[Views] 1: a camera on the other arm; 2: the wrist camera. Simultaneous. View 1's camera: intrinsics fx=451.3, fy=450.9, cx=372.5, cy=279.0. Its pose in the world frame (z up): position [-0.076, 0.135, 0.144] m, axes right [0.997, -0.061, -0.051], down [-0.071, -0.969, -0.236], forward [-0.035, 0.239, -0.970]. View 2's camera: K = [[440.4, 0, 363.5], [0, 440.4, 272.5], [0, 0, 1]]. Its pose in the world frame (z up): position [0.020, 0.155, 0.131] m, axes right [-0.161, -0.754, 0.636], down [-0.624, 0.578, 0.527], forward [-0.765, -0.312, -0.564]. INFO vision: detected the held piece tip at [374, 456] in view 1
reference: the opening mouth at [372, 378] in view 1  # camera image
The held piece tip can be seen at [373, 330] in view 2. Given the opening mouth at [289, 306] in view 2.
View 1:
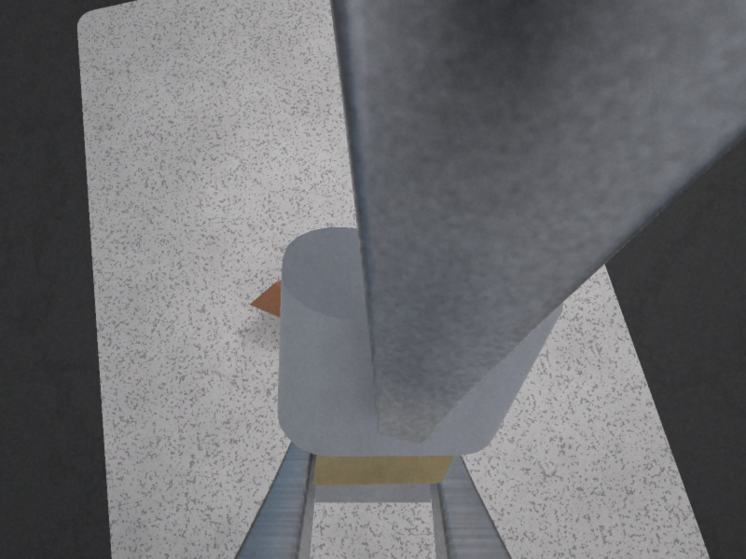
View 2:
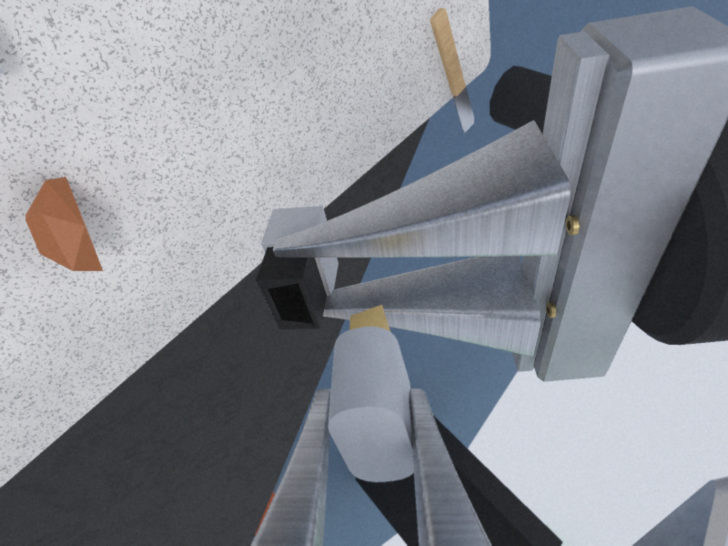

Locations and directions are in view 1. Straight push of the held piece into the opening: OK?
No. Tilt the held piece's back end 8° left and 6° to the far side, pivoting on its tip. Roll it 6° clockwise, as seen from its back end. Shift the held piece 25.4 mm to the far side. Then slide it straight in.
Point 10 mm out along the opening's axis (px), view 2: [282, 335]
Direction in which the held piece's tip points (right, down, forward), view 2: [0.01, -0.61, 0.79]
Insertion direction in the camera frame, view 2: [0.09, -0.73, 0.68]
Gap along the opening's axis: 9.2 mm
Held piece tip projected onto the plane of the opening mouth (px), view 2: [375, 303]
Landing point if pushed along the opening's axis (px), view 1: [374, 493]
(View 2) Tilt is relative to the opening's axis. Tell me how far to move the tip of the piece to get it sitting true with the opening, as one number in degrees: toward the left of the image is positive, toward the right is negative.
-3°
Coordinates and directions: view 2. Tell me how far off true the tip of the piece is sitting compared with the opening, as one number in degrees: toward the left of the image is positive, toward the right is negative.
3°
